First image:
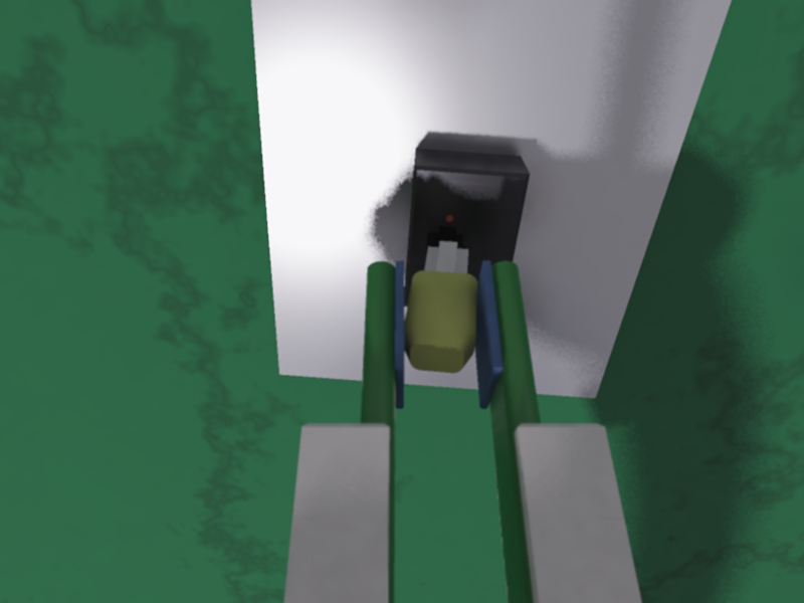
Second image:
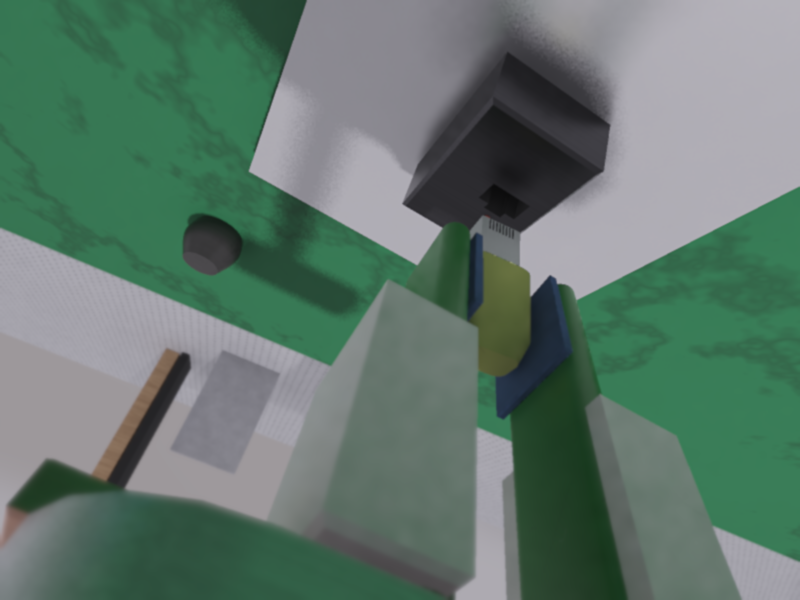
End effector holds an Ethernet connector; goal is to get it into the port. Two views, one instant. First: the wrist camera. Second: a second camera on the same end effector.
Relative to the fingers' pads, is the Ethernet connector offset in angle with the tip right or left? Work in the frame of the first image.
right

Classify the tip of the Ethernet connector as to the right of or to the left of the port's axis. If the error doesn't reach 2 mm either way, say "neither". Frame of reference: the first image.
neither

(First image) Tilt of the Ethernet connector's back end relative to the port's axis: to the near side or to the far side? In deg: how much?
8° to the far side

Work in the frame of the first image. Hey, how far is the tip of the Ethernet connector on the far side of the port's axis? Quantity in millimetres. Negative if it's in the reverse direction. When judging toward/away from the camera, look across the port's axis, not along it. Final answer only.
-0.8

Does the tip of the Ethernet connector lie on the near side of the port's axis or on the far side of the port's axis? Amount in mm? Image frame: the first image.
0.8 mm to the near side

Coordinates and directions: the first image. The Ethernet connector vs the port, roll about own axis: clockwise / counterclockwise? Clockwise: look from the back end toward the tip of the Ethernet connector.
counterclockwise

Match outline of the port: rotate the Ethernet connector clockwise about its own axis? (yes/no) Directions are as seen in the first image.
yes

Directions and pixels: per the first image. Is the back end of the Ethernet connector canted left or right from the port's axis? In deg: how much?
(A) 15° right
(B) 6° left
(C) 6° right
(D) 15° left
B

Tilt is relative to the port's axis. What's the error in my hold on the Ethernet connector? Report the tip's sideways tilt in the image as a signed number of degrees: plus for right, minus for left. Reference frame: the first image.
6°
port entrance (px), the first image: [446, 244]
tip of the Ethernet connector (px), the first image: [447, 256]
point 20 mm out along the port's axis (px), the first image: [448, 275]
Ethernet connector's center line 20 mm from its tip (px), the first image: [443, 300]
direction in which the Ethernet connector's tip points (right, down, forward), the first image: [0.13, -0.65, 0.75]
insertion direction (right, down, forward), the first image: [0.04, -0.53, 0.85]
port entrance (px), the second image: [504, 202]
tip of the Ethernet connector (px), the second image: [495, 230]
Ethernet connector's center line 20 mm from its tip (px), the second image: [491, 287]
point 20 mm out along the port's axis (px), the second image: [489, 257]
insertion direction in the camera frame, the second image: [0.29, -0.82, 0.50]
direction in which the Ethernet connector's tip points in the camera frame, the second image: [0.15, -0.79, 0.60]
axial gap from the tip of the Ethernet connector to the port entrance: 10.3 mm
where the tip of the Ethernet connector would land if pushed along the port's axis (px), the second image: [502, 203]
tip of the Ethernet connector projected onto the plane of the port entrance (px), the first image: [446, 241]
